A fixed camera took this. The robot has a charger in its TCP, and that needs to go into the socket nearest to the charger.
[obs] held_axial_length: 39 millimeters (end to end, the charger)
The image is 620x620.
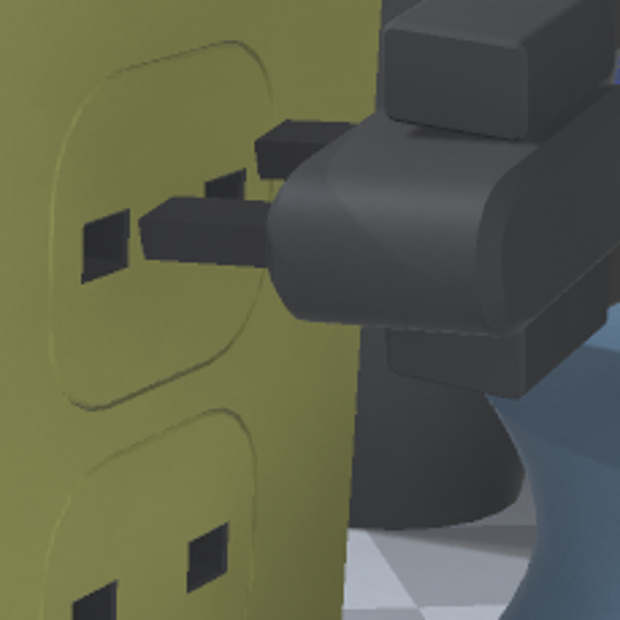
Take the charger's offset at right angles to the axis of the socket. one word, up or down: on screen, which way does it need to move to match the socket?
down
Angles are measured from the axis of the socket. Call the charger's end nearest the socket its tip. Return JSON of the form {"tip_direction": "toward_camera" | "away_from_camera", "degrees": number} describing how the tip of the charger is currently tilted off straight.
{"tip_direction": "away_from_camera", "degrees": 2}
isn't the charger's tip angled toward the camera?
no
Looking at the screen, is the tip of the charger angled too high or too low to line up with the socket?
Too low
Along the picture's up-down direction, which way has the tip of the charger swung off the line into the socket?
Downward
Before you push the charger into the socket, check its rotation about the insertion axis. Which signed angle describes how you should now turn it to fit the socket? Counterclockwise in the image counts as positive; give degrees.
-9°
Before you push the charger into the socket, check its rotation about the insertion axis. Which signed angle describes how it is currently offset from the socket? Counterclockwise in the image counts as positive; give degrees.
+9°
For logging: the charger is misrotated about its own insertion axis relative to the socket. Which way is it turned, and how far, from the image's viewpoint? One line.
counterclockwise 9 degrees
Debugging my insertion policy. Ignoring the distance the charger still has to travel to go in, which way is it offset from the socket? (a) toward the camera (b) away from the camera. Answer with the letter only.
a
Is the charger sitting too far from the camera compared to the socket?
No
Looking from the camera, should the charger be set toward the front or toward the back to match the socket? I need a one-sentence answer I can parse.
It should be set toward the back.
